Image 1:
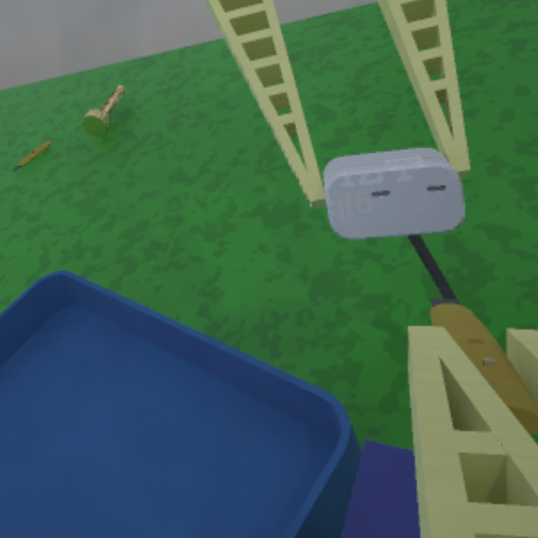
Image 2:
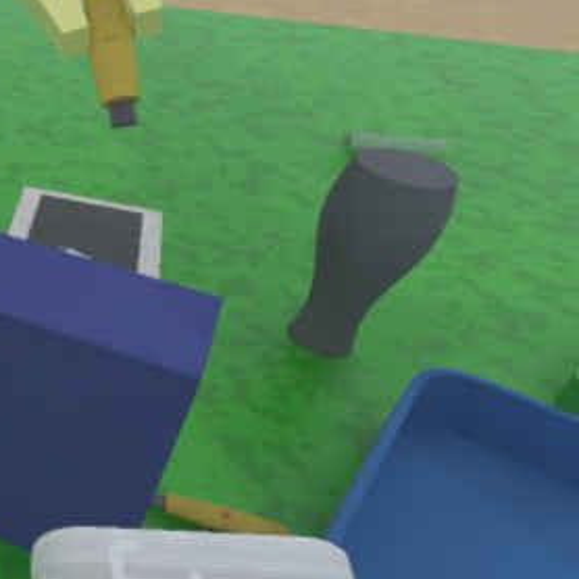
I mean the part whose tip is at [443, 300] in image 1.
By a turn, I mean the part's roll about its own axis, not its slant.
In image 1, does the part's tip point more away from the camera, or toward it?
Away
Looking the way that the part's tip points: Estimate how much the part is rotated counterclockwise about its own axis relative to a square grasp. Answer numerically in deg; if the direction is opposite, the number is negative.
-0.5
